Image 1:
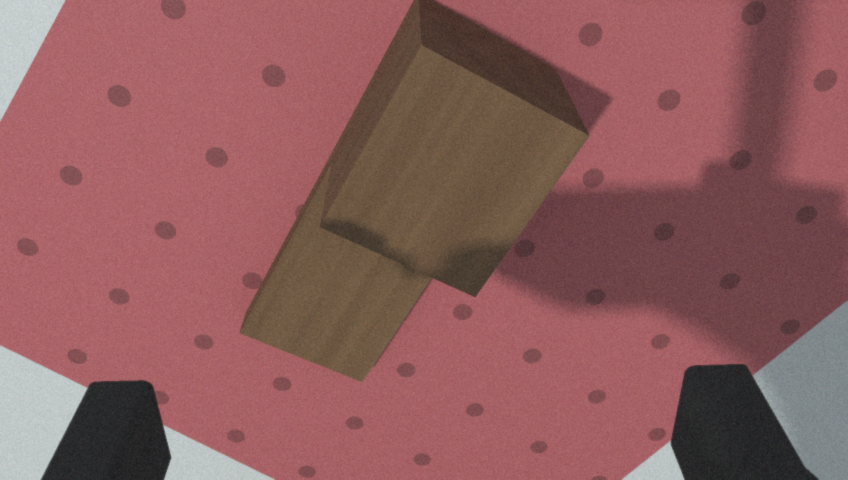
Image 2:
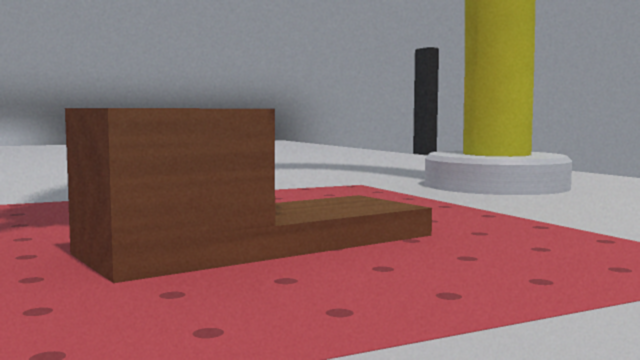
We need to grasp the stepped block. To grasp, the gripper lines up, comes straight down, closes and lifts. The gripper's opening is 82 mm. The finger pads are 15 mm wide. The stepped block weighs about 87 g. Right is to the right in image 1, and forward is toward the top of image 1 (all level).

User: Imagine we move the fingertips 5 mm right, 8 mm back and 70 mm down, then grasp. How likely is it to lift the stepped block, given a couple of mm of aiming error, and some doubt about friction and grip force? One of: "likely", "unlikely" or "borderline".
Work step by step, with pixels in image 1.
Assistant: Open fingertips: (265, 239) and (603, 230)
Their height above the table: 53 mm
Way in: clear.
Between the pads: nothing. They close 5 mm short of it.
Answer: unlikely
